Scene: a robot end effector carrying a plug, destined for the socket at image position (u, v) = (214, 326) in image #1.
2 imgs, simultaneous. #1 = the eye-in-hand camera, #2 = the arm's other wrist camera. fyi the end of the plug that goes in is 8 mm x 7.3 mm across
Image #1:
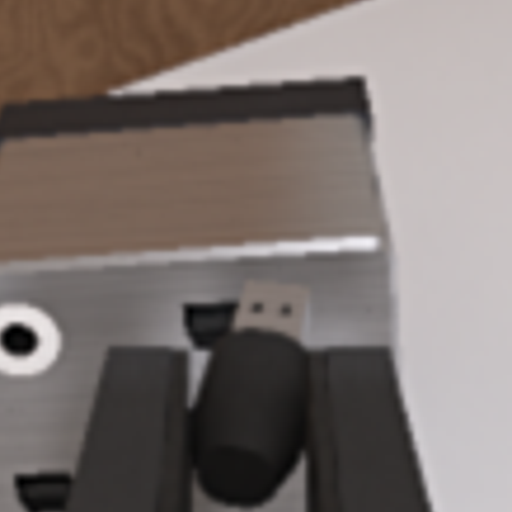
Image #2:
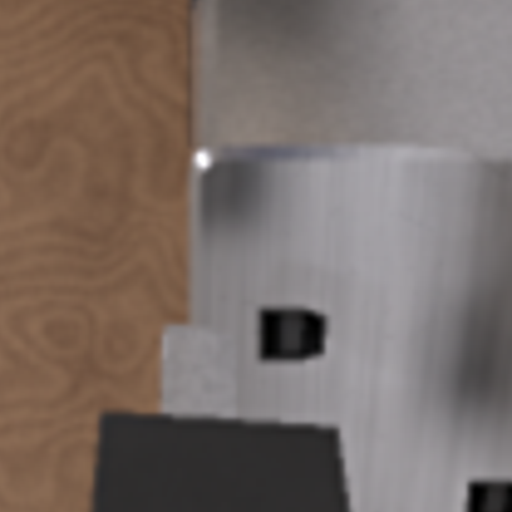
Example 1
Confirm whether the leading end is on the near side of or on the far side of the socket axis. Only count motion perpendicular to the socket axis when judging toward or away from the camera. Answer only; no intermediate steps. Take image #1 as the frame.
Near side
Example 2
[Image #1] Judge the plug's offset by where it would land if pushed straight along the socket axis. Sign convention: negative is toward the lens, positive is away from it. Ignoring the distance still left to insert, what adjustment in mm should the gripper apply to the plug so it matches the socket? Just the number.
12
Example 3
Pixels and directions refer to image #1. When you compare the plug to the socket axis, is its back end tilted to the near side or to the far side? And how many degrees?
Far side, 1°
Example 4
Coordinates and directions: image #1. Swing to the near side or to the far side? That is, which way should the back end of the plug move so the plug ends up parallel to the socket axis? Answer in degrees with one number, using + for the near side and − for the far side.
+1
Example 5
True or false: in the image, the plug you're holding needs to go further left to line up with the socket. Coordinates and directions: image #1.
True
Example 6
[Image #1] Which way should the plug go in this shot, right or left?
It should go left.
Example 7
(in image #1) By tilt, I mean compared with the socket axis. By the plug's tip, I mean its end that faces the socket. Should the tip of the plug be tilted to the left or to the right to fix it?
The tip should be tilted to the left.
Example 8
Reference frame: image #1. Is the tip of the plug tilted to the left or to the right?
The tip is tilted to the right.
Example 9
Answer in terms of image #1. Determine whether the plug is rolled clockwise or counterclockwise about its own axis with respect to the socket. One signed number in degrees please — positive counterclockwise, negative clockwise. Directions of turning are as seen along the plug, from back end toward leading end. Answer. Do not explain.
-5
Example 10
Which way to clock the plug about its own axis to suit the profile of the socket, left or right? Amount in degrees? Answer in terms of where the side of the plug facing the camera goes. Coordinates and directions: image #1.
Left, 5°
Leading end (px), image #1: (278, 307)
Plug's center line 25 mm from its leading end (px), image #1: (243, 446)
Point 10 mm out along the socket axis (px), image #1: (212, 372)
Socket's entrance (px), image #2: (292, 335)
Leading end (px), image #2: (197, 349)
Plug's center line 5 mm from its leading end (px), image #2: (197, 390)
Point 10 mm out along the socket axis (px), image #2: (298, 398)
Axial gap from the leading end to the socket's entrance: 13 mm
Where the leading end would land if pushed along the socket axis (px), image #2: (197, 271)
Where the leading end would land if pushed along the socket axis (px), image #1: (276, 252)
